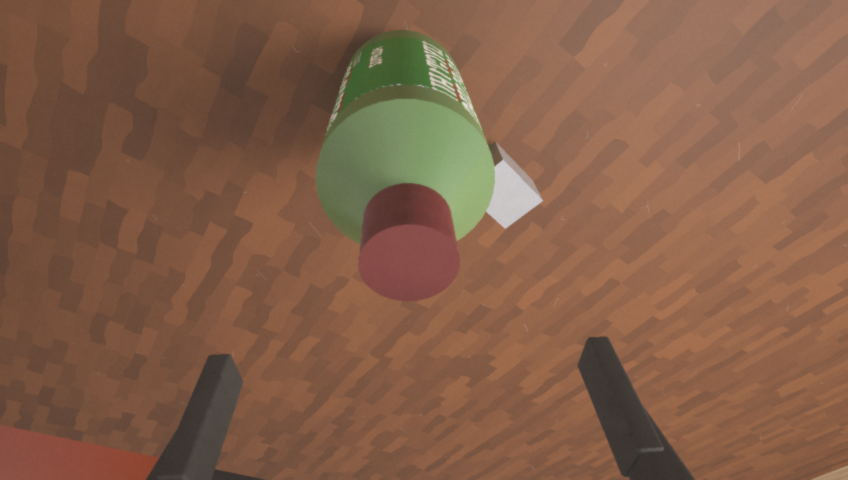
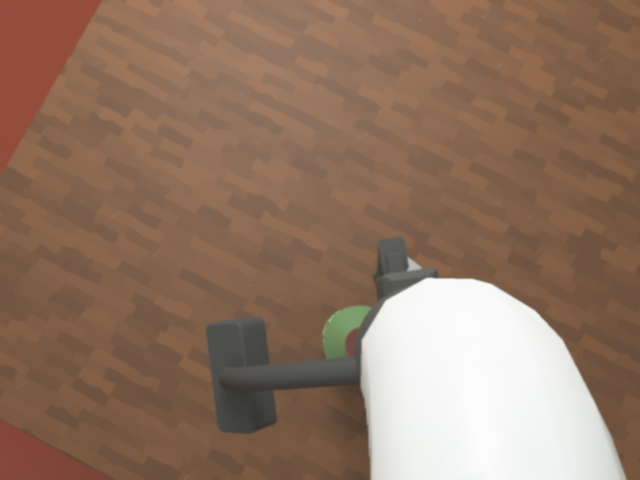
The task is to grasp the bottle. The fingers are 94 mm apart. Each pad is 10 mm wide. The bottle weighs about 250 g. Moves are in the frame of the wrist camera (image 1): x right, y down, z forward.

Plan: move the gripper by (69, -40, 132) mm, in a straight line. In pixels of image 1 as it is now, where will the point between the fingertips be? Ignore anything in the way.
(535, 226)

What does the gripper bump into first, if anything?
Nothing

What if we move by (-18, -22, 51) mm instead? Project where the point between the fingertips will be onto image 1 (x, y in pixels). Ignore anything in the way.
(369, 268)
